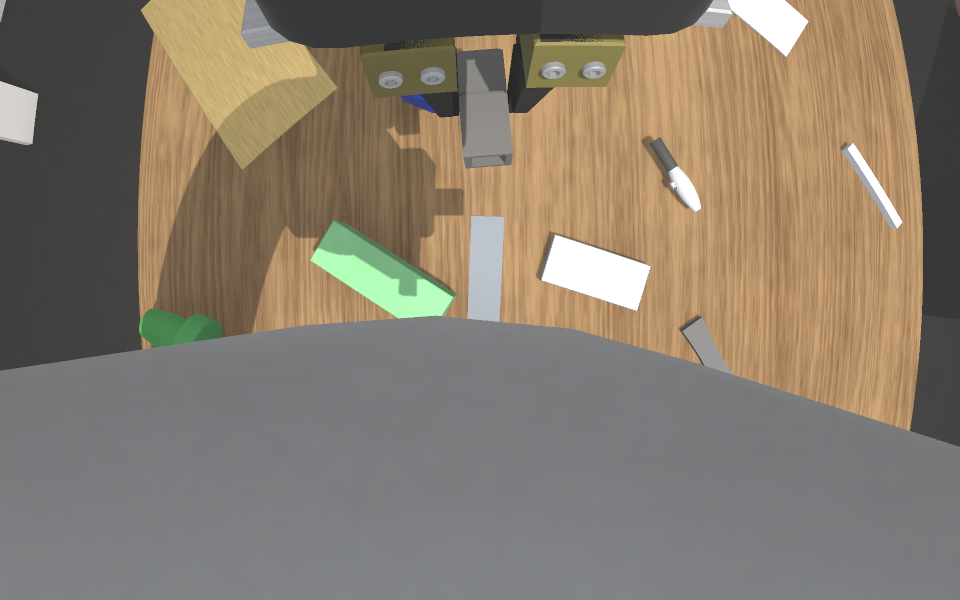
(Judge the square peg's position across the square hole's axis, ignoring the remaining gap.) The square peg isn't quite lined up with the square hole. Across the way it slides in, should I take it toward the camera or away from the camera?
away
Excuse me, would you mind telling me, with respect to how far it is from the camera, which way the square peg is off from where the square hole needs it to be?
Too near the camera
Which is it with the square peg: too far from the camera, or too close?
Too close to the camera, 3.3 mm.
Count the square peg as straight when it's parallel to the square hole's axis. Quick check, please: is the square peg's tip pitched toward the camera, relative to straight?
Yes
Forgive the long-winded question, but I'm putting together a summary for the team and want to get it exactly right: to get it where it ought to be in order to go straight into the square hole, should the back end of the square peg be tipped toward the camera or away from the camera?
Toward
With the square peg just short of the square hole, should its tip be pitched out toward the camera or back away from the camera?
Back away from the camera
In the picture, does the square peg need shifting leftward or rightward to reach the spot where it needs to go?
It needs shifting rightward.
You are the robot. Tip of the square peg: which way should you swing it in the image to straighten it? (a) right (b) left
b
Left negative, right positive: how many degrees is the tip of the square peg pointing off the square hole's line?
6.9°
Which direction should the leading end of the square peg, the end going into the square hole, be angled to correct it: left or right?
left
